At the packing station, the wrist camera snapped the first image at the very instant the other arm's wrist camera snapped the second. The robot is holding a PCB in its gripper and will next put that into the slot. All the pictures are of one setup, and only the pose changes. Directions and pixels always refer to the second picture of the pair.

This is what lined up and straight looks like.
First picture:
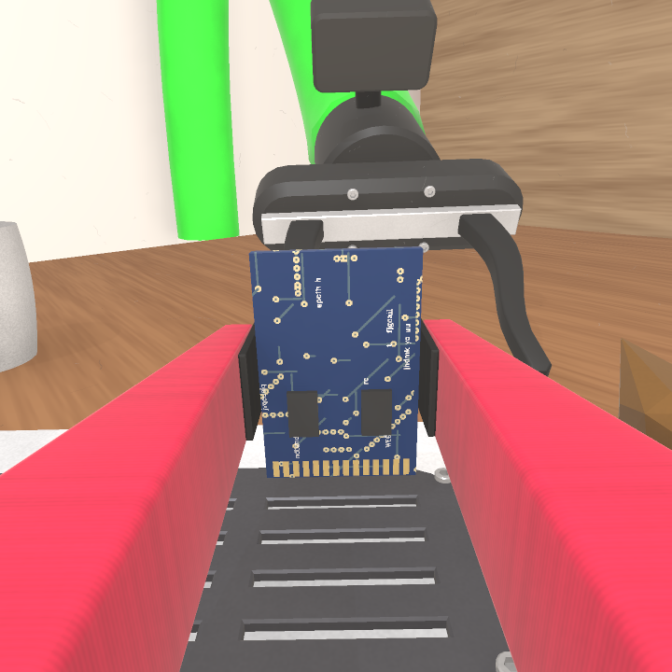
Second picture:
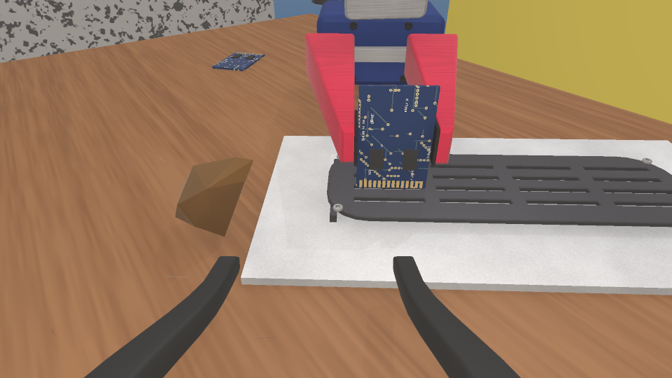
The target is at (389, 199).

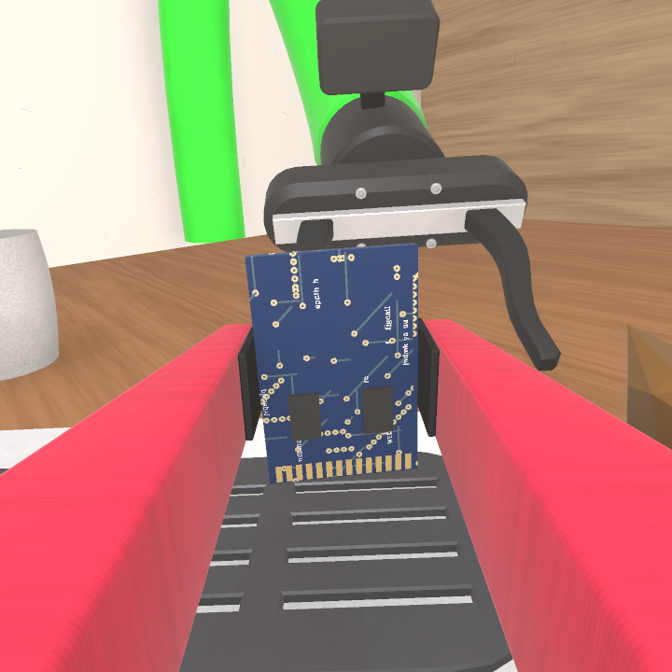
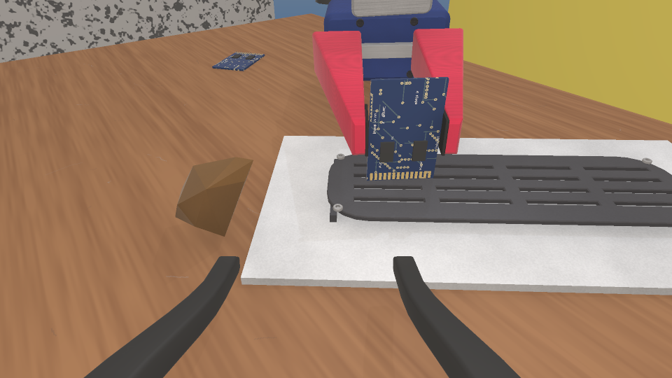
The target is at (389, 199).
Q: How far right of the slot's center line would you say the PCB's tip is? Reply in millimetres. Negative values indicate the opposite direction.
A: +3.7

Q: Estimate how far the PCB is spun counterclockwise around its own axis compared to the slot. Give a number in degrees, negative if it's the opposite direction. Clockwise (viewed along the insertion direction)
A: +6
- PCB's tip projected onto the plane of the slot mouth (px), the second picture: (398, 191)
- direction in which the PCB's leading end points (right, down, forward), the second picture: [0.01, 0.82, 0.57]

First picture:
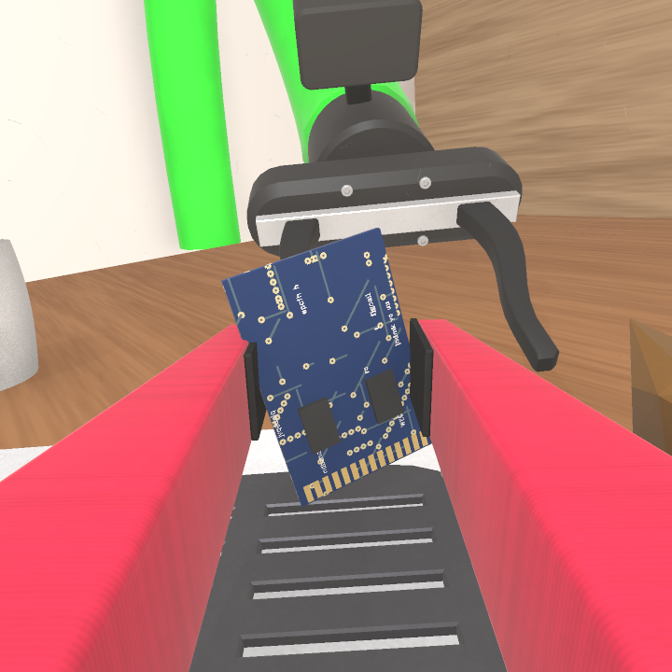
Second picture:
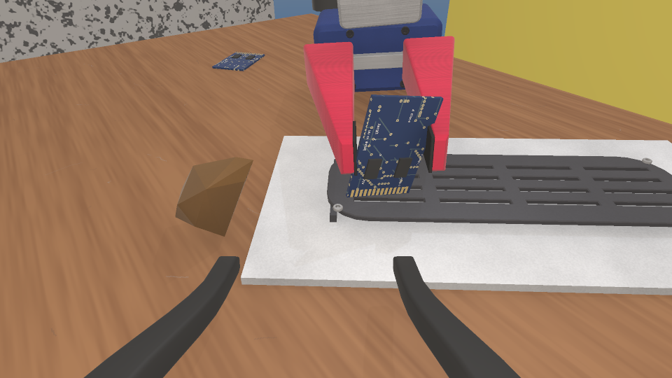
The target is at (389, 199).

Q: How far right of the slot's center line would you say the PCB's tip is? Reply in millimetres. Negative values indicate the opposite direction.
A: -5.1

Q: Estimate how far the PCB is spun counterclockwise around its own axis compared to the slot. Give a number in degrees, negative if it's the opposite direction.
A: +22
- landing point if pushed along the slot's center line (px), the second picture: (377, 203)
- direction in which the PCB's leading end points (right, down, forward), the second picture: [-0.18, 0.79, 0.59]

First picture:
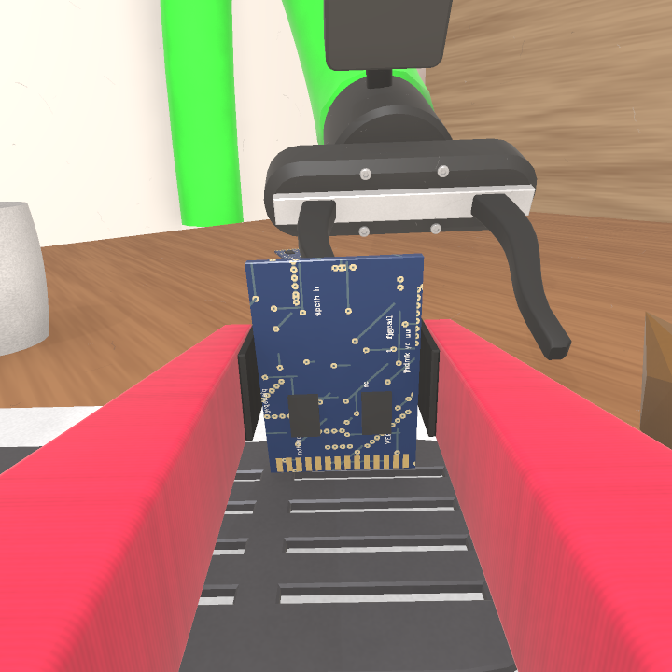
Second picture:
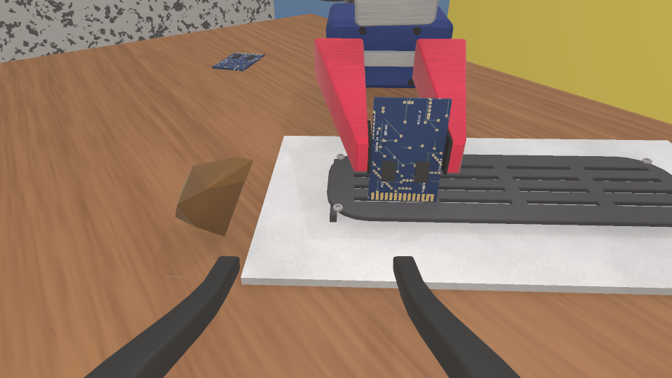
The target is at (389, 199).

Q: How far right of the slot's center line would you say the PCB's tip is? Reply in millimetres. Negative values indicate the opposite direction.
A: +5.5

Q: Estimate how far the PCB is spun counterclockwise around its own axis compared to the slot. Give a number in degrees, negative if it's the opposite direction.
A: 0
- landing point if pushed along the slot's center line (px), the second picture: (401, 201)
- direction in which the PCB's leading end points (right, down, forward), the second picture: [-0.01, 0.88, 0.48]

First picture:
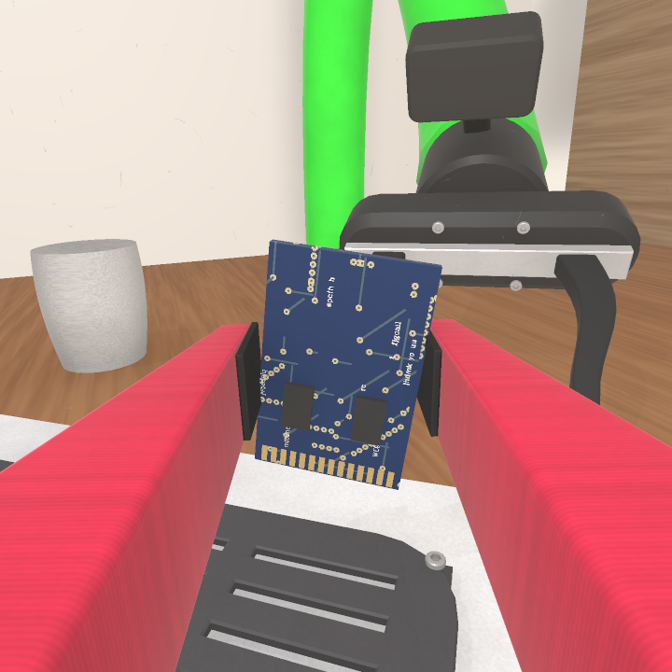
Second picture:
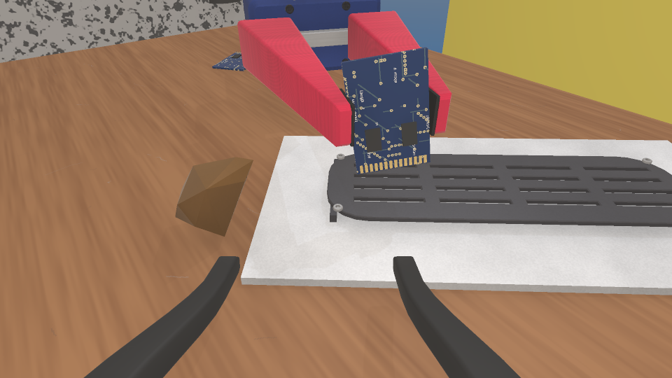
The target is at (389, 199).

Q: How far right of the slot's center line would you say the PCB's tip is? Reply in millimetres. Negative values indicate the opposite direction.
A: +0.5

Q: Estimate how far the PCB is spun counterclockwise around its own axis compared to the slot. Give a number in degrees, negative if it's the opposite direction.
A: +6
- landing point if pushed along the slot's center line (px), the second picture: (389, 205)
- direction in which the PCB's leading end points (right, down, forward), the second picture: [0.15, 0.82, 0.56]
